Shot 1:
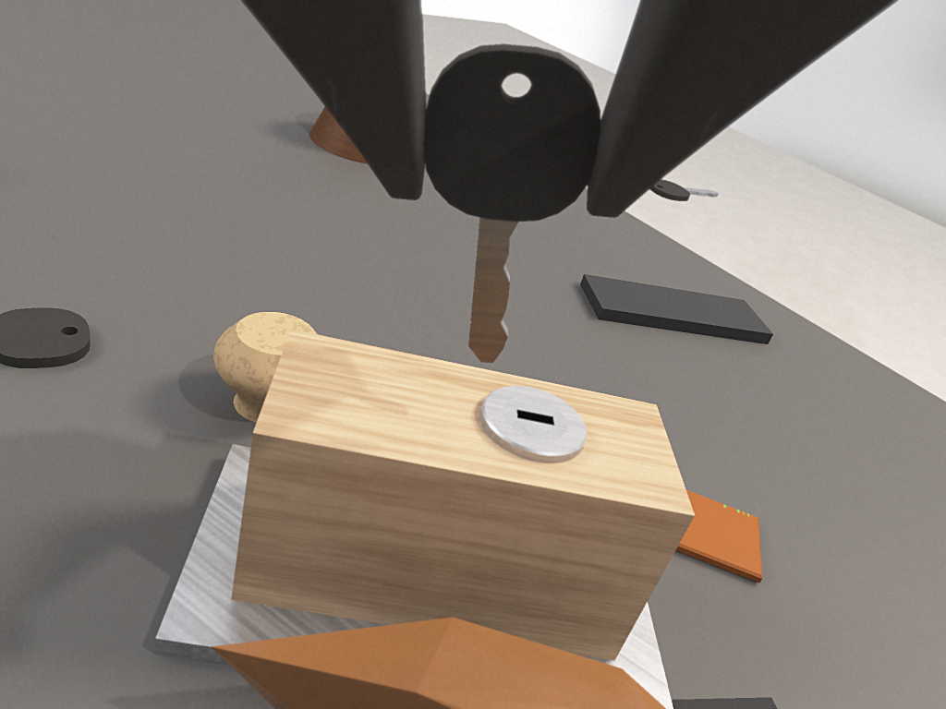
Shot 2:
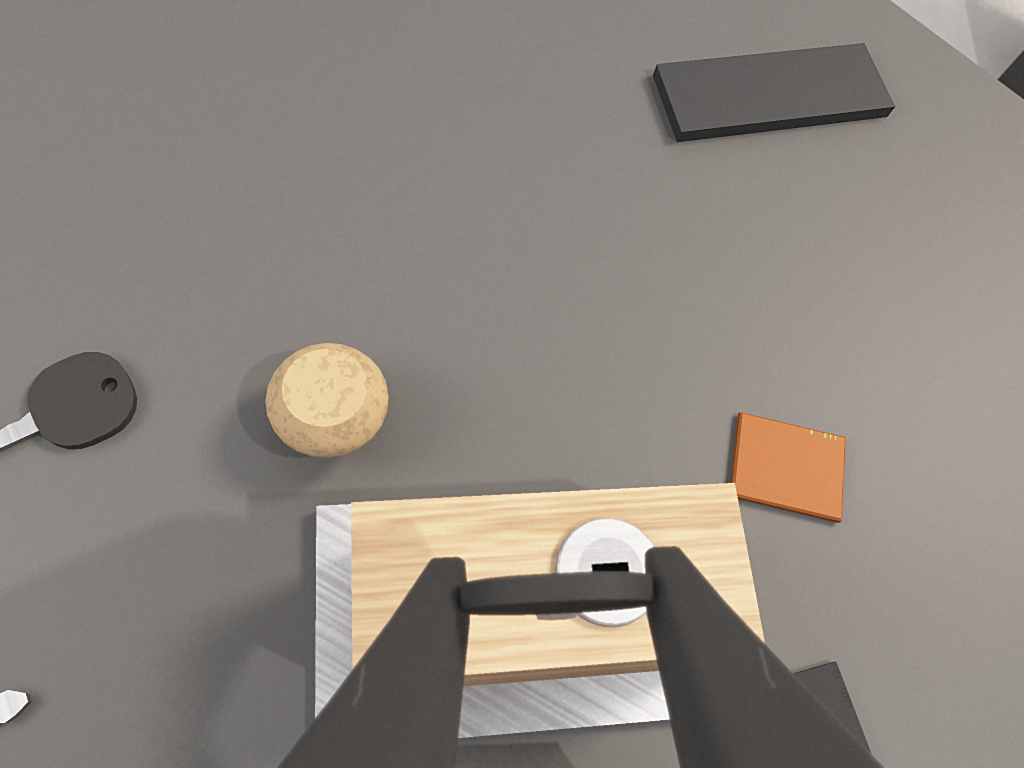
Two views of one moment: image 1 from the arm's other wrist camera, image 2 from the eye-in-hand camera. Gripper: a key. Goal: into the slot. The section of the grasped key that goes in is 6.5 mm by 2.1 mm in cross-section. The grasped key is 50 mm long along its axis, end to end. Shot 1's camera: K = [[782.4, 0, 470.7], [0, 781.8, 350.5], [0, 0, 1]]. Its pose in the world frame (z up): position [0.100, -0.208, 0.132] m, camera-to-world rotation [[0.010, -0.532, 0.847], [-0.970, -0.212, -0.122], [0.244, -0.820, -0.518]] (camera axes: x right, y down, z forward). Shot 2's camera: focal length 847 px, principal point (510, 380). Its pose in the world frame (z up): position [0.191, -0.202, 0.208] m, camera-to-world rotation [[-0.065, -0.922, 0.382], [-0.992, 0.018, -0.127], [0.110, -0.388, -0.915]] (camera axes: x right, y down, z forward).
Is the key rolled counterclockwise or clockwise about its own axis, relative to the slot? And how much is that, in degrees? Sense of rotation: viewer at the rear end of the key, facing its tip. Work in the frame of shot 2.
Clockwise, 2°

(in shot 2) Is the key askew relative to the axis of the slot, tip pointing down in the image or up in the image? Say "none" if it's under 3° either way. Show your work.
Tip at (557, 613)
30 mm back along its center line: (556, 600)
If it were straight, that would be at (593, 583)
The difference has a component of 16.7 px down in the image
At about 7.61 px/mm, that's 16.7 / 7.61 = 2.2 mm
Its rear end leans asin(2.2 / 30) = 4° that way, so its tip points up in the image
Final answer: Up

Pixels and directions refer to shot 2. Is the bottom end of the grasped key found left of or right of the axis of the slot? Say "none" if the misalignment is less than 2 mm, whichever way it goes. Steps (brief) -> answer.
Tip at (557, 613), slot at (610, 570)
Gap along the axis ≈ 16.3 mm
Pushed straight in, it lands at (543, 625)
Its miss has a component of 69.0 px left
Scale that way ≈ 5.25 px/mm
Offset = 69.0 / 5.25 = 13.1 mm
Final answer: Left

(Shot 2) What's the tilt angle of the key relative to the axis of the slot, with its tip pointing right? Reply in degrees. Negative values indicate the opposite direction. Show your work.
Tip at (557, 613)
30 mm back along its center line: (556, 600)
If it were straight, that would be at (593, 583)
The difference has a component of 36.6 px left
At about 7.36 px/mm, that's 36.6 / 7.36 = 5.0 mm
Its rear end leans asin(5.0 / 30) = 10° that way, so its tip points right
Final answer: +10

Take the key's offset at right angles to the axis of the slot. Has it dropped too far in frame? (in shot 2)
Yes

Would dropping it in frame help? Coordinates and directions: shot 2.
No
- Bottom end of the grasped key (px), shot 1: (487, 358)
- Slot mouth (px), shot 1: (535, 417)
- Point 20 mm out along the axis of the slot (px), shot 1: (568, 328)
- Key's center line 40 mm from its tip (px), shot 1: (512, 121)
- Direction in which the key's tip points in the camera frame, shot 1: [-0.07, 0.81, 0.58]
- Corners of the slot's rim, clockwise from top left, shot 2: (591, 564), (628, 561), (630, 576), (592, 578)
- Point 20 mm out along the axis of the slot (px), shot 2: (636, 548)
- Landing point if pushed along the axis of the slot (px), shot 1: (463, 434)

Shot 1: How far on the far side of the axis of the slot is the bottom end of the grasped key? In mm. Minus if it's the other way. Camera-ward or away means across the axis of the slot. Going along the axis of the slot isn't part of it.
-12.3

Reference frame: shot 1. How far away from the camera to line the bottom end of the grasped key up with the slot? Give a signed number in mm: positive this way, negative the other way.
+12.3

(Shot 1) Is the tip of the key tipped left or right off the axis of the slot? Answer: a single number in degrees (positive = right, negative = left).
+9

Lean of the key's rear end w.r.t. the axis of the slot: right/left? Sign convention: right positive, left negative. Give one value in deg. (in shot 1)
-9
